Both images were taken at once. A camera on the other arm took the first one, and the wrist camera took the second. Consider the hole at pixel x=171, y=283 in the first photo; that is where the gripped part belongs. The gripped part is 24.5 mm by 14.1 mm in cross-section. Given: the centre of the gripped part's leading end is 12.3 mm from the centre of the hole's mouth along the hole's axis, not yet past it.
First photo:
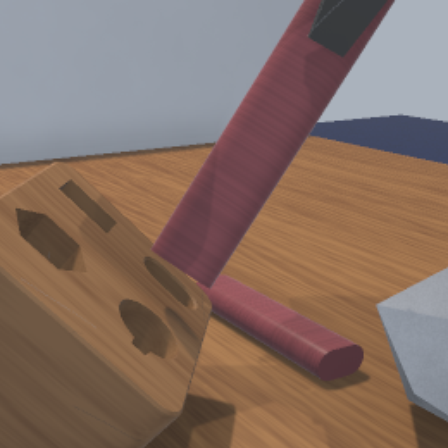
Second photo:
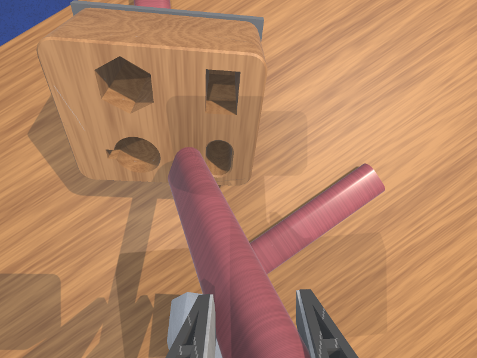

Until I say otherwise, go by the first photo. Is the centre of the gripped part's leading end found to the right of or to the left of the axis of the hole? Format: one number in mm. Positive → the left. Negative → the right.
+1.1

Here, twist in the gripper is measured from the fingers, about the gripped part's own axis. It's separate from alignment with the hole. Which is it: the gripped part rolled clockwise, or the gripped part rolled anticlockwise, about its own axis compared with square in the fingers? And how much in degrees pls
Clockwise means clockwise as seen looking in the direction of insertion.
29° clockwise

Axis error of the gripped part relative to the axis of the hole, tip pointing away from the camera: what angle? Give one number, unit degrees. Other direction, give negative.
-17

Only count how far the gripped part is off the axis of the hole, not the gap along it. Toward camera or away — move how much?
17.3 mm away from the camera.

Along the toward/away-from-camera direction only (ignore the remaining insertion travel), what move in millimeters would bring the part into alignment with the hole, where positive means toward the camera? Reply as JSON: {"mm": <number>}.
{"mm": -17.3}

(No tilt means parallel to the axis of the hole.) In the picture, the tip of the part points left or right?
right

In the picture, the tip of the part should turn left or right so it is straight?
left

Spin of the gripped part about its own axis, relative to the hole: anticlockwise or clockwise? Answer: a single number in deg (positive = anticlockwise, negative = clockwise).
-21
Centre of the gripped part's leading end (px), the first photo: [180, 269]
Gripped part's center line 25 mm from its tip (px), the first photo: [220, 205]
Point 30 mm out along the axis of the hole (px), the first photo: [227, 225]
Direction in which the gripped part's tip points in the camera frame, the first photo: [-0.54, 0.82, 0.18]
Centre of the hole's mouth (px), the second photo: [218, 159]
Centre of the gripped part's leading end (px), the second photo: [184, 168]
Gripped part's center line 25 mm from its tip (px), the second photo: [196, 195]
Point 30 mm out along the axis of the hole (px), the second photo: [217, 199]
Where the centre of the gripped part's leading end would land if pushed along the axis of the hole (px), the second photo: [187, 153]
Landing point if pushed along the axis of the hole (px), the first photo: [156, 293]

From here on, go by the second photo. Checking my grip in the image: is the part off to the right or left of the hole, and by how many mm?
Left, 17.3 mm

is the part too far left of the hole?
yes
